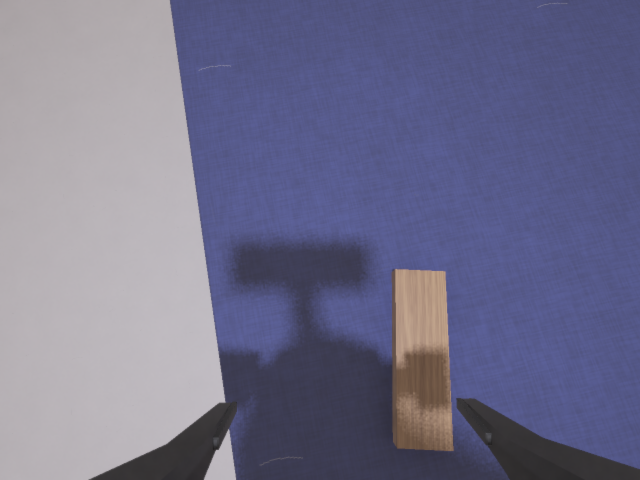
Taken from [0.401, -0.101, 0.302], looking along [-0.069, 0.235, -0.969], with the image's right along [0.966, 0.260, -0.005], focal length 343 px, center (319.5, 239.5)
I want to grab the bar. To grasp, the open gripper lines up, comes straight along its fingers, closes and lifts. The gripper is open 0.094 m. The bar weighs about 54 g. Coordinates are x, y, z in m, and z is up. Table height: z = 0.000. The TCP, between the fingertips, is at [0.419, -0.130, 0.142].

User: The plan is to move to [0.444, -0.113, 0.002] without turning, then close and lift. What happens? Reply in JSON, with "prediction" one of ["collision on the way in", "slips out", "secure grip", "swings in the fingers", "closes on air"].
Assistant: {"prediction": "collision on the way in"}
